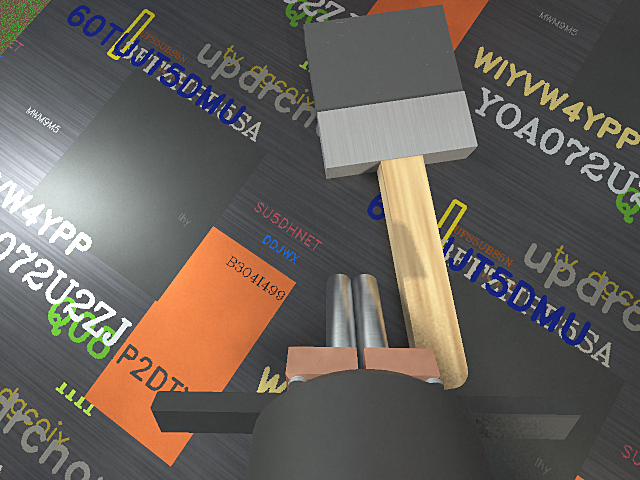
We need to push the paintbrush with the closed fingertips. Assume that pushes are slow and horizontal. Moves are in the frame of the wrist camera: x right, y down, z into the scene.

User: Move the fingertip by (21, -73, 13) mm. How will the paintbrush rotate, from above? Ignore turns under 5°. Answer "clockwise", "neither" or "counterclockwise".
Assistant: neither

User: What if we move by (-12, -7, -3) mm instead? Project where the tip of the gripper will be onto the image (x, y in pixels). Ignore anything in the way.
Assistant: (323, 272)
